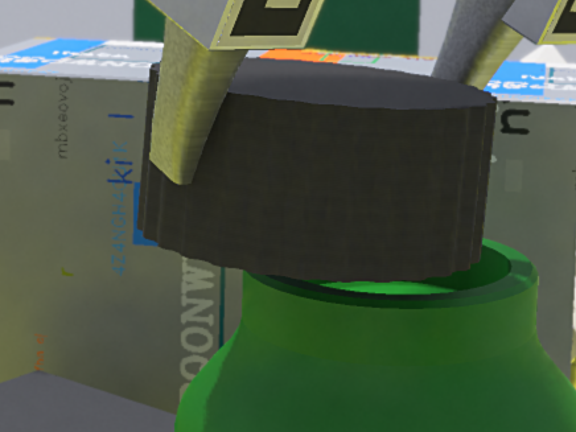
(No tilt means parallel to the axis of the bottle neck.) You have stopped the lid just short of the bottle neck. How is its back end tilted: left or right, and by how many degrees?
Right, 4°
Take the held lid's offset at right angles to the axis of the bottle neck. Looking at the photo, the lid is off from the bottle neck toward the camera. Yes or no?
Yes
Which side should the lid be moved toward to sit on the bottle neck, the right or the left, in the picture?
right
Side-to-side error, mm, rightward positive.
-13.2 mm
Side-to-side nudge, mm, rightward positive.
13.2 mm
